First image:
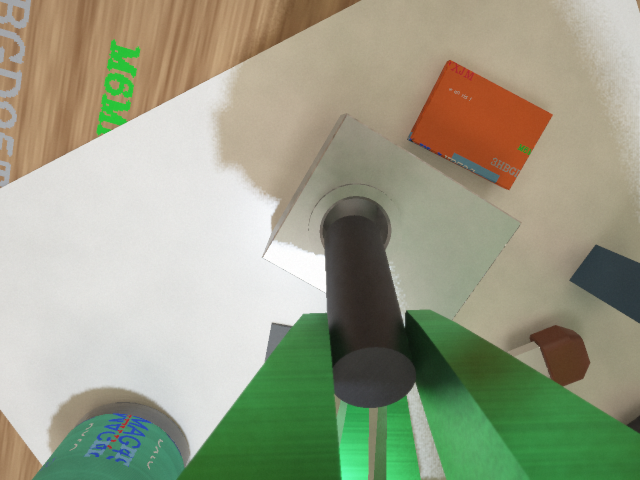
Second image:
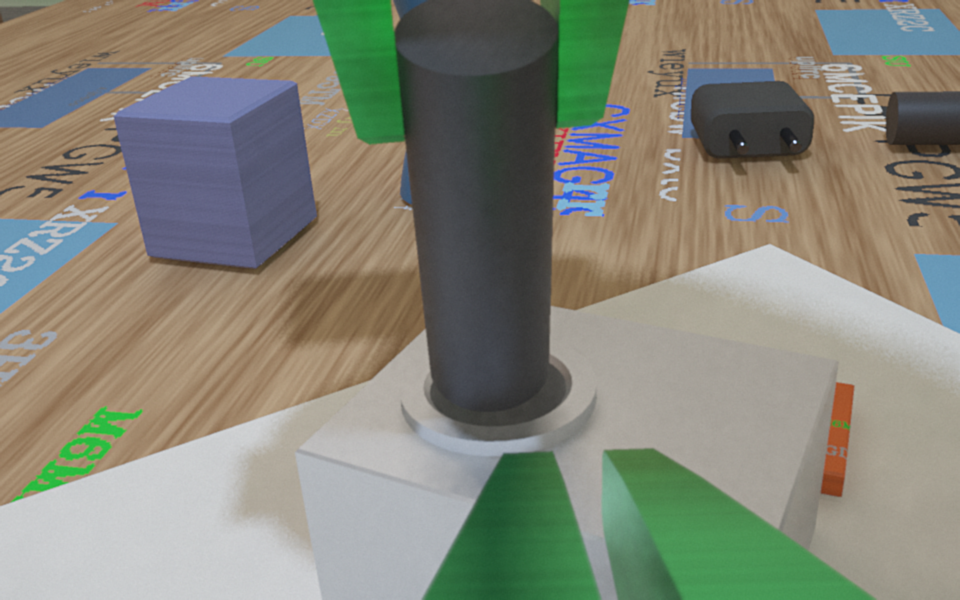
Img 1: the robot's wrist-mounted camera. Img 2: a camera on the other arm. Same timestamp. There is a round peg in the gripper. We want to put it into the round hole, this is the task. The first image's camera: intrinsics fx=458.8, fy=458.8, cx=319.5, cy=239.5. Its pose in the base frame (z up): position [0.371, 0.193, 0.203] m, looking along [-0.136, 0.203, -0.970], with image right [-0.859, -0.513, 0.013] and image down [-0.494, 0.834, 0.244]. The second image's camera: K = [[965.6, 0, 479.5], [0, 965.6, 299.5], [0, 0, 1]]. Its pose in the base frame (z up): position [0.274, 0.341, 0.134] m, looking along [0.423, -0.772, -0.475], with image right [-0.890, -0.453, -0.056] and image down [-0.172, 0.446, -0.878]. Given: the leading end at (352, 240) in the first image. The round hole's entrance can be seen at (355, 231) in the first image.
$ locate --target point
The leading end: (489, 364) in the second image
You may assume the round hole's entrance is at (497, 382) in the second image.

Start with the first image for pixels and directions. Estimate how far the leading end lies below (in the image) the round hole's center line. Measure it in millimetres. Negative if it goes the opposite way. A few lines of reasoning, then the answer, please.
Leading end at (352, 240), round hole at (355, 231)
Gap along the axis ≈ 5.0 mm
Pushed straight in, it lands at (351, 237)
Its miss has a component of 5.7 px toward the bottom of the picture
Scale that way ≈ 2.7 px/mm
Offset = 5.7 / 2.7 = 2.1 mm
So: 2.1
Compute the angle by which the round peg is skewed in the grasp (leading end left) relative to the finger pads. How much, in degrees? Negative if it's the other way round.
-1
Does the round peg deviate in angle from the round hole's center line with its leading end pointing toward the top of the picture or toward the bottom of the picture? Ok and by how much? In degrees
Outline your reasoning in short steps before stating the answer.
Leading end at (352, 240)
50 mm back along its center line: (367, 341)
If it were straight, that would be at (369, 290)
The difference has a component of 53.7 px toward the bottom of the picture
At about 3.71 px/mm, that's 53.7 / 3.71 = 14.5 mm
Its tail end leans asin(14.5 / 50) = 17° that way, so its leading end points toward the top of the picture
So: up, 17°
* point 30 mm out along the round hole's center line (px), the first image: (364, 254)
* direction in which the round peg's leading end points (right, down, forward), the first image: [-0.01, -0.51, 0.86]
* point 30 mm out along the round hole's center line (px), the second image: (488, 224)
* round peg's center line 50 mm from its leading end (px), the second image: (479, 116)
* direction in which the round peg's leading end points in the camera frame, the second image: [0.03, 0.70, 0.71]
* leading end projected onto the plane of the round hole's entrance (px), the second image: (490, 389)
